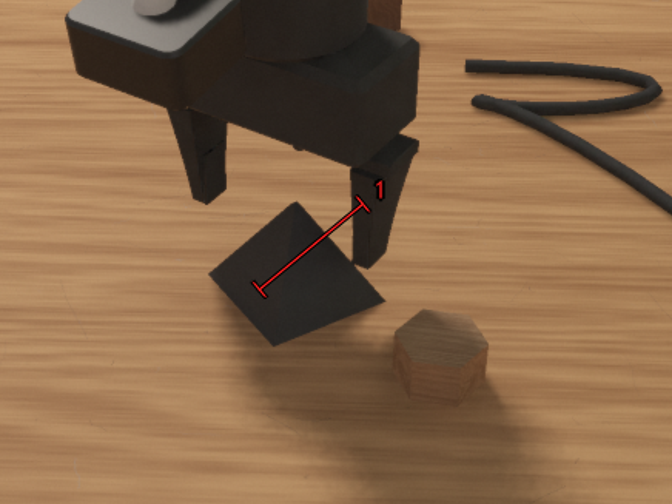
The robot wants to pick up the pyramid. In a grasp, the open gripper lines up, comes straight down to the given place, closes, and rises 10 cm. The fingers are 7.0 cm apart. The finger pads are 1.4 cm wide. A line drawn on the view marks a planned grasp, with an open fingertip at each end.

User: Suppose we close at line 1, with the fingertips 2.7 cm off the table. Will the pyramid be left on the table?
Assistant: Yes.
